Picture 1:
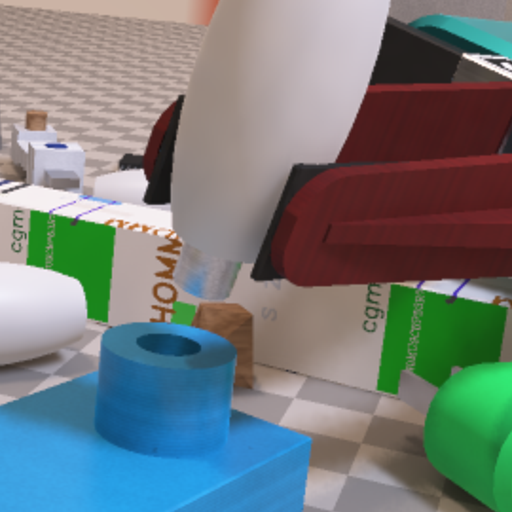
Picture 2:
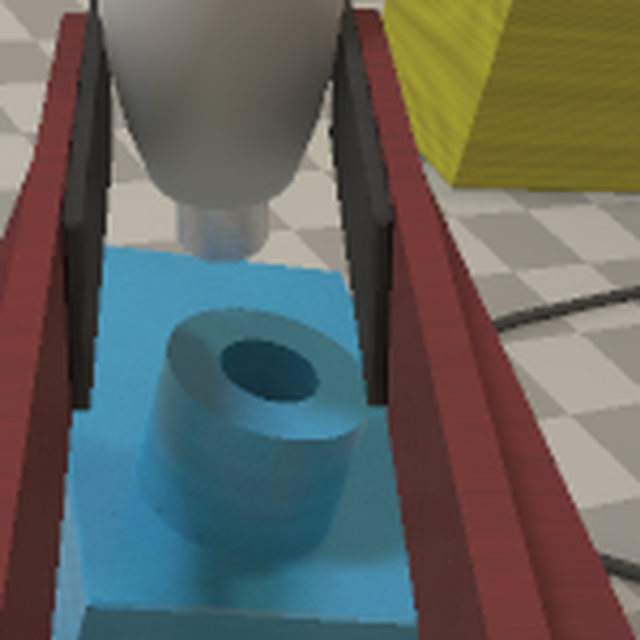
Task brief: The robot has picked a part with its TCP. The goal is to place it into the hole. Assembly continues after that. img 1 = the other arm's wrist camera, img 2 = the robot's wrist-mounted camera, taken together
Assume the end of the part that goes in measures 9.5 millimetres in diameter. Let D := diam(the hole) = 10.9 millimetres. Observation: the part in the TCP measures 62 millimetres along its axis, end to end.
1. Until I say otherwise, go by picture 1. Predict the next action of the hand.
Swing the part's back end 13 degrees left and 7 degrees farther from the camera, pivoting on its tip. Move the part 4.2 mm left and 7.6 mm farther from the camera. Then push it straight in.
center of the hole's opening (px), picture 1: x=168, y=344
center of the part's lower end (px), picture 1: x=200, y=286
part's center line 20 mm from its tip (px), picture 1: x=243, y=172
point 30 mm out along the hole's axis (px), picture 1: x=186, y=168
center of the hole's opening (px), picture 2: x=269, y=370
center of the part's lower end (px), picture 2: x=223, y=237
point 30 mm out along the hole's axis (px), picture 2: x=343, y=122
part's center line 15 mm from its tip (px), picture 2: x=221, y=112
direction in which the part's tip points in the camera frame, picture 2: [0.01, 0.92, 0.38]
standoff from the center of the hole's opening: 12.9 mm
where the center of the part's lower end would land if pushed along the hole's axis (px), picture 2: x=194, y=340
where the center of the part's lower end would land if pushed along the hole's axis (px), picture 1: x=192, y=363
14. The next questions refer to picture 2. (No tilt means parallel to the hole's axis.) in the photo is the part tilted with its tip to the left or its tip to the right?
right
